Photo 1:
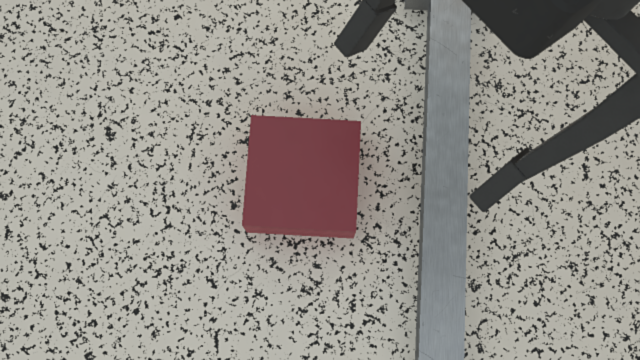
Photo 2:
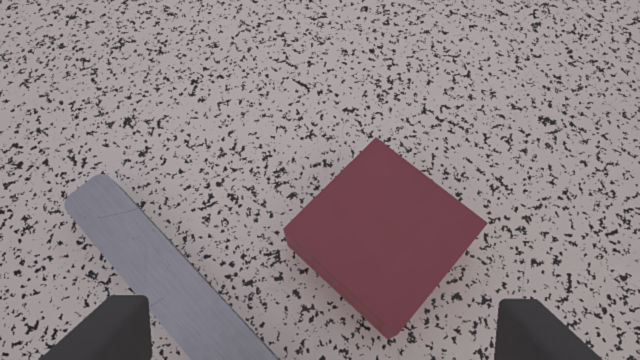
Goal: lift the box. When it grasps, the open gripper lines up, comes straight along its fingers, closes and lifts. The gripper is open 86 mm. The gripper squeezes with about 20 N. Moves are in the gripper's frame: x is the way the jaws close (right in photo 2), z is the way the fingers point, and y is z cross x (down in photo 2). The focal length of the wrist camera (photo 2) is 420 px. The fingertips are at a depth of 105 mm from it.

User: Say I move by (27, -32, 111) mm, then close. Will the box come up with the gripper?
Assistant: No.

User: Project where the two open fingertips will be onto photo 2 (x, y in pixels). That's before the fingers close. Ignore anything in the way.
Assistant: (292, 151) and (466, 152)

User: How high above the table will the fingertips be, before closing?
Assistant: 19 mm
